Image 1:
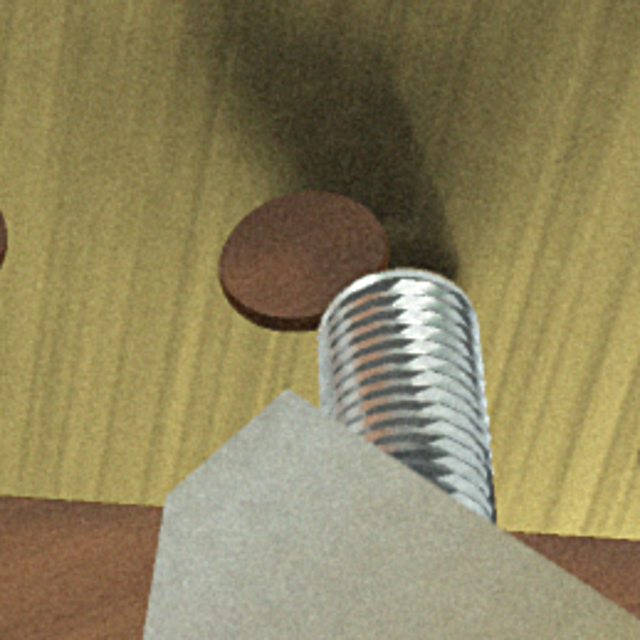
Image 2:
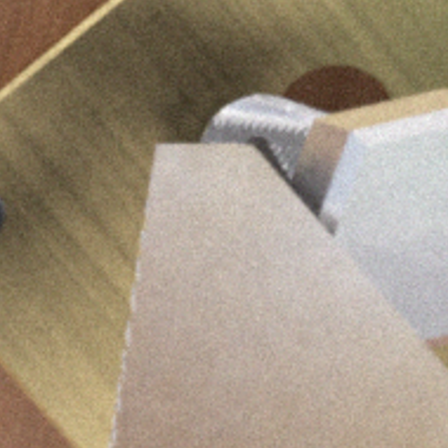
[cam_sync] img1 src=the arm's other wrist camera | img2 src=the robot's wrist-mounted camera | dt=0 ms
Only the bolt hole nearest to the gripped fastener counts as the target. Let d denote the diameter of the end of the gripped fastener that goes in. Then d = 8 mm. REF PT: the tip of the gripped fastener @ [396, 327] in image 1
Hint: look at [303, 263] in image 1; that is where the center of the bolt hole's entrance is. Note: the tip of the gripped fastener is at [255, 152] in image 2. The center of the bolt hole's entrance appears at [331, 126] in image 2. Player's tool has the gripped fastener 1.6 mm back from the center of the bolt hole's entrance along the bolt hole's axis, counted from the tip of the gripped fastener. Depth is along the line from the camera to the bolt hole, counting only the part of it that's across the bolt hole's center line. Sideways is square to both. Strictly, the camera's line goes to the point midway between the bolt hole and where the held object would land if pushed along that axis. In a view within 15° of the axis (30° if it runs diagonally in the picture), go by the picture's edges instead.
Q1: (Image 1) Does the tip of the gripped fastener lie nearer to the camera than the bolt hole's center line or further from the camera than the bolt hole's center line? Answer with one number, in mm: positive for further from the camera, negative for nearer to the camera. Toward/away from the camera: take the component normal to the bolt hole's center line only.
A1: +4

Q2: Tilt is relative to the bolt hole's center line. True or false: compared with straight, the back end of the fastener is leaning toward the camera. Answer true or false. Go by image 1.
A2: false
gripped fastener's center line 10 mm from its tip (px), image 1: [403, 444]
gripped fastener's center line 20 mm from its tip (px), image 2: [363, 198]
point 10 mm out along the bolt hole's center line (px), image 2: [385, 160]
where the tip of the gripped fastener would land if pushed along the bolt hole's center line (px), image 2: [248, 147]
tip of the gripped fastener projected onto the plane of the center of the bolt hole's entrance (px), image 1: [393, 311]

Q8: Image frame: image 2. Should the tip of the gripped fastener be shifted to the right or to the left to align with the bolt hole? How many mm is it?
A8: 6 mm right
